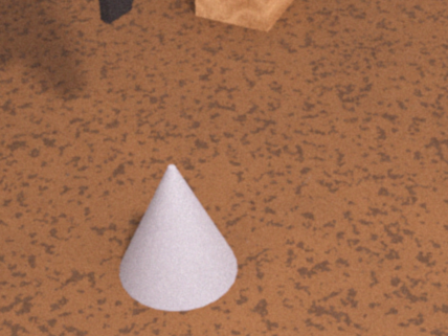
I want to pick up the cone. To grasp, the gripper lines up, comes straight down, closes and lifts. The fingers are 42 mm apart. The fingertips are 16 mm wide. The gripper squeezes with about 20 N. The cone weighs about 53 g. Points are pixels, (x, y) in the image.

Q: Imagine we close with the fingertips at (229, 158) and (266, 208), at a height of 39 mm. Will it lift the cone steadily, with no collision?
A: No
